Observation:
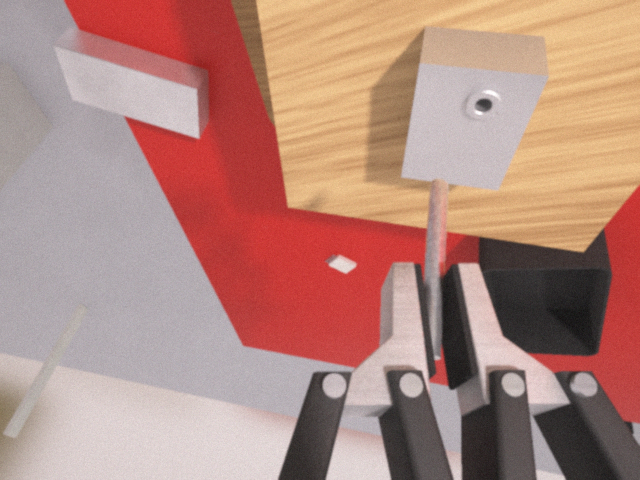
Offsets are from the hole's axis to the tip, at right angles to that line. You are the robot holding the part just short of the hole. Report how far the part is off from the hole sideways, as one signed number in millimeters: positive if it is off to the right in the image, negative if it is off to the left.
-11.3 mm
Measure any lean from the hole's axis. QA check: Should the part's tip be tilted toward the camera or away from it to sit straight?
The tip should be tilted 8° away from the camera.
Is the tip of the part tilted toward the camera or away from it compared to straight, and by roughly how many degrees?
Toward the camera, 8°
